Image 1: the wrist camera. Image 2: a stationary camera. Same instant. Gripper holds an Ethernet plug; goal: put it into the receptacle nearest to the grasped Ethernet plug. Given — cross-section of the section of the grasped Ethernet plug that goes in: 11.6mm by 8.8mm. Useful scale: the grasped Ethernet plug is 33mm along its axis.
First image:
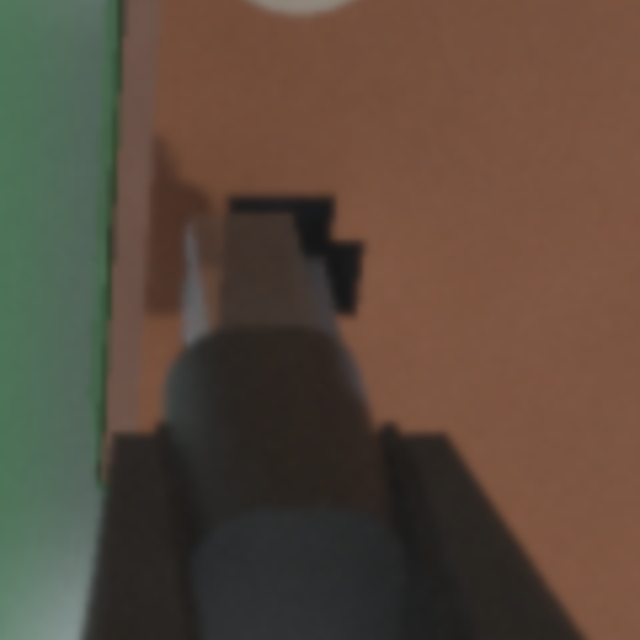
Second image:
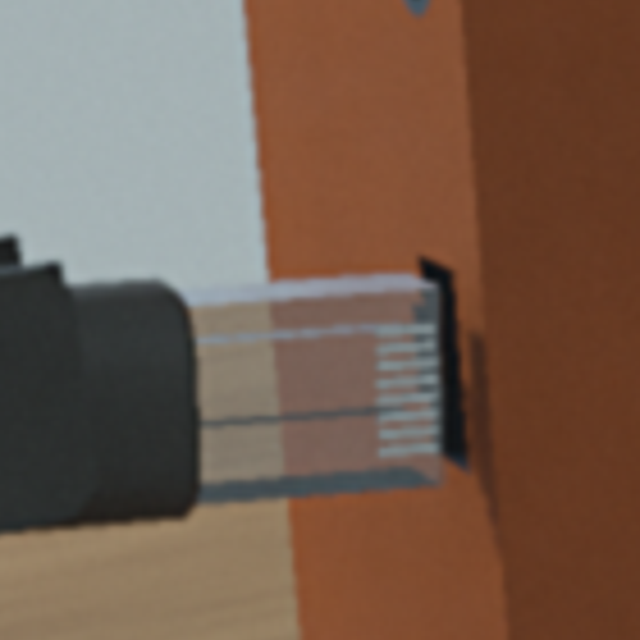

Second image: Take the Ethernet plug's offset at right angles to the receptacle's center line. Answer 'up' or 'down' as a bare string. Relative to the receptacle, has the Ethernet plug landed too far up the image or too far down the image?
down
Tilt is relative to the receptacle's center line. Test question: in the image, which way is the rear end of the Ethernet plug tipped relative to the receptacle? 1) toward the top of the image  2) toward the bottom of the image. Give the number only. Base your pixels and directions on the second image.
1
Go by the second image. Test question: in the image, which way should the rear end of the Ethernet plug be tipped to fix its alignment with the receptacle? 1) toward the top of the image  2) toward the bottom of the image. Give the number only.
2
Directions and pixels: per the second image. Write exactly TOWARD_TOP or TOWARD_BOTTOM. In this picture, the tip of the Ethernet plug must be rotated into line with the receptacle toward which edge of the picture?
TOWARD_TOP
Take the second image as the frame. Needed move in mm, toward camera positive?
-2.8 mm
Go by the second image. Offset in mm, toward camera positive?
2.8 mm
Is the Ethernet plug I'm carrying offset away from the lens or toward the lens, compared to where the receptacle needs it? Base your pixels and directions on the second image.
It's offset toward the lens.
